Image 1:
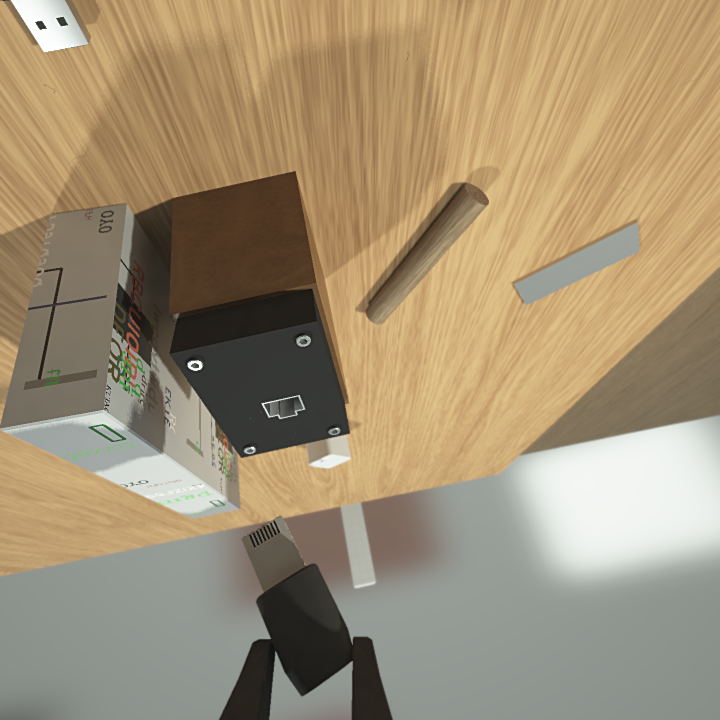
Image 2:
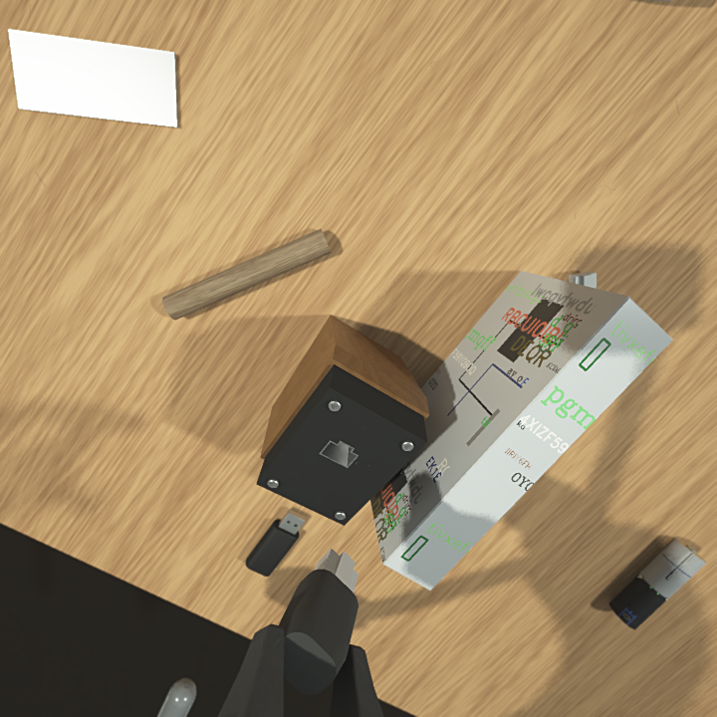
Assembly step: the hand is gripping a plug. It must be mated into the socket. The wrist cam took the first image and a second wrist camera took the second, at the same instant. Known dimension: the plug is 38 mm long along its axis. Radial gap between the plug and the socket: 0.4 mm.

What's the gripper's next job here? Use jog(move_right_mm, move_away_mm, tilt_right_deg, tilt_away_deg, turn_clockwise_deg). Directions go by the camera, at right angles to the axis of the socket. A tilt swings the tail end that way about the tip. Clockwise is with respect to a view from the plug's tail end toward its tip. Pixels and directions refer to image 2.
jog(-4.0, -6.2, 9, 24, -6)
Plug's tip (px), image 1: (263, 528)
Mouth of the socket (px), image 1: (283, 406)
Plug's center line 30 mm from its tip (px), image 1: (313, 640)
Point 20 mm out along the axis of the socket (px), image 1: (286, 455)
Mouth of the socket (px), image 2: (338, 454)
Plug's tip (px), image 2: (338, 567)
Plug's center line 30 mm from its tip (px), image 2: (313, 637)
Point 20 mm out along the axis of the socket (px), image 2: (334, 493)
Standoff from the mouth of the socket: 43.9 mm
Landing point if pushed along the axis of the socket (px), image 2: (347, 467)
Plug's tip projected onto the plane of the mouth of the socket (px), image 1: (262, 404)

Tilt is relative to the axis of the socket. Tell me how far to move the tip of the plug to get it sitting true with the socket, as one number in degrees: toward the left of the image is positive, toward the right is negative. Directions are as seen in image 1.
-23.2°
